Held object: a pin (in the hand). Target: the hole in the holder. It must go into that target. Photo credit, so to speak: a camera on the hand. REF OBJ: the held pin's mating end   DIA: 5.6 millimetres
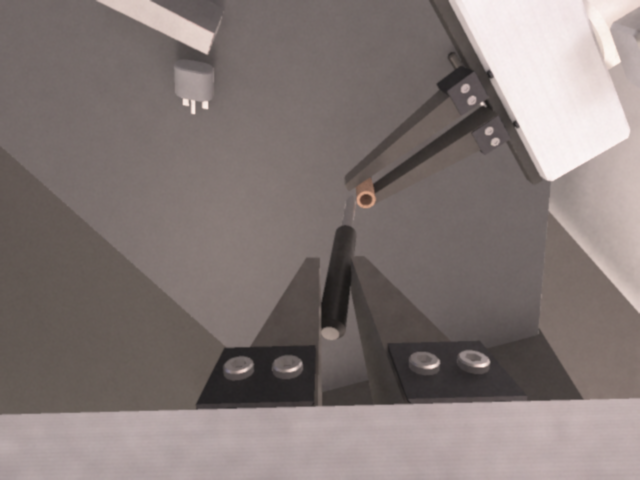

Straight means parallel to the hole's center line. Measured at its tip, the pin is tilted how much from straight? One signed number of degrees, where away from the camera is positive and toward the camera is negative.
-1.5°

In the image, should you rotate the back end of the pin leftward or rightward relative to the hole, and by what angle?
Rightward, 5.9°

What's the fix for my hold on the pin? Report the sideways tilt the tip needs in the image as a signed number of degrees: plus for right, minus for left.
-5.9°

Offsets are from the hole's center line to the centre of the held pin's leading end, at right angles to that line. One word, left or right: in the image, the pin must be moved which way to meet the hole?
right

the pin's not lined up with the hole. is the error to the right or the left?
to the left

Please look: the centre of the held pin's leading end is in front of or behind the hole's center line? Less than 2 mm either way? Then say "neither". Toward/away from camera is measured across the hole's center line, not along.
in front
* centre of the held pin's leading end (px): [351, 195]
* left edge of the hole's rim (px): [359, 200]
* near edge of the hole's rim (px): [365, 193]
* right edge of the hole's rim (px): [372, 199]
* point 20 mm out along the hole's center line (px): [368, 214]
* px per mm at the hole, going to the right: 1.6
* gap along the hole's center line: 23.1 mm
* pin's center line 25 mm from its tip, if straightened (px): [353, 216]
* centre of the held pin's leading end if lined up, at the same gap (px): [368, 217]
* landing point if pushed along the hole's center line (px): [350, 179]
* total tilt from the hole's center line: 6.1 deg
